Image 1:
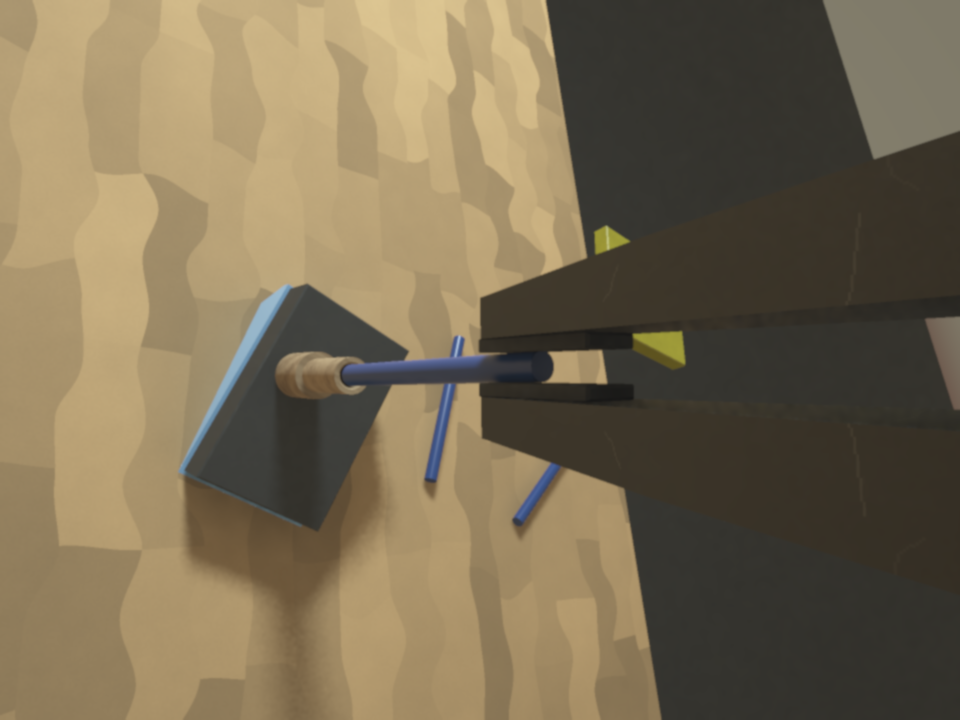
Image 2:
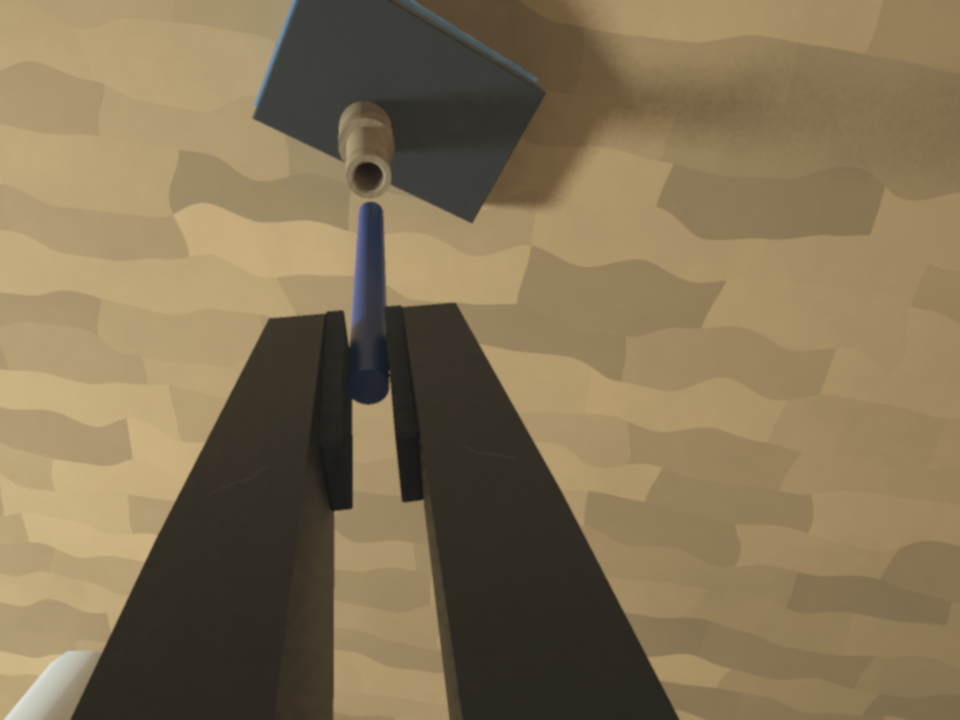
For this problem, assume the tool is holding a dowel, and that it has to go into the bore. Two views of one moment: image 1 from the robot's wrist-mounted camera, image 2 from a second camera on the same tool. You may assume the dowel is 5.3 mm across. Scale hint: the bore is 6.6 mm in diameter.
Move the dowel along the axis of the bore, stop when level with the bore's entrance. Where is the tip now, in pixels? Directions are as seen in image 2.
[369, 197]

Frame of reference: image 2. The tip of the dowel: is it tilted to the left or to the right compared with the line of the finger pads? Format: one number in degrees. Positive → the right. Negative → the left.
+1

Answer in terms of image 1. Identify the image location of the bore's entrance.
[351, 375]

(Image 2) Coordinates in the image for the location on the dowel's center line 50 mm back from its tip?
[369, 319]

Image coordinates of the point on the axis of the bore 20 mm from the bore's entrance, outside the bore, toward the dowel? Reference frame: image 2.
[371, 209]

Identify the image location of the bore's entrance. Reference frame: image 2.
[368, 177]

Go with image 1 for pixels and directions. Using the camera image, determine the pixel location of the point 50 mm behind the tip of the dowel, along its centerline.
[474, 369]

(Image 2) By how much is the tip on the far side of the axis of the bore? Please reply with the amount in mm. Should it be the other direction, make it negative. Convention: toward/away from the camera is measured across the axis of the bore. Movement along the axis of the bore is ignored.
+4.6

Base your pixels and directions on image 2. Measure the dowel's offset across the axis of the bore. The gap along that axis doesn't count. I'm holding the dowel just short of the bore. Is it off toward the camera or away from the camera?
It's off away from the camera.

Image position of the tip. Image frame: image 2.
[371, 213]

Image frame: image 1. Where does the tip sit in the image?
[351, 375]

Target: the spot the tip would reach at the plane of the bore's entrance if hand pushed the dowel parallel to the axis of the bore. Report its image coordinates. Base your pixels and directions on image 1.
[335, 375]

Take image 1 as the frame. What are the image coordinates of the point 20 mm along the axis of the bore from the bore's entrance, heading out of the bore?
[386, 376]

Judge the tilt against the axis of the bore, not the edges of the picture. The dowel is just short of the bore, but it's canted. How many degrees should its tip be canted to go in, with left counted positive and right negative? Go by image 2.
+2°

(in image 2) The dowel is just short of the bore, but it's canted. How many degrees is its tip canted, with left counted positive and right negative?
-2°
